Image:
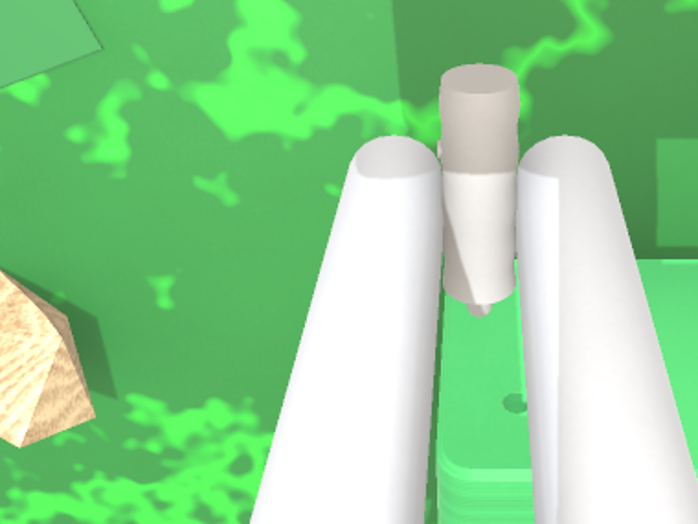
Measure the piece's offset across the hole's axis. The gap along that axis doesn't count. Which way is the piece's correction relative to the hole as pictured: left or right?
Right
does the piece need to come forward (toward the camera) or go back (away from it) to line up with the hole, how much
forward, 4.8 mm
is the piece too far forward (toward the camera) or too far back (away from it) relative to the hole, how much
too far back, 4.8 mm
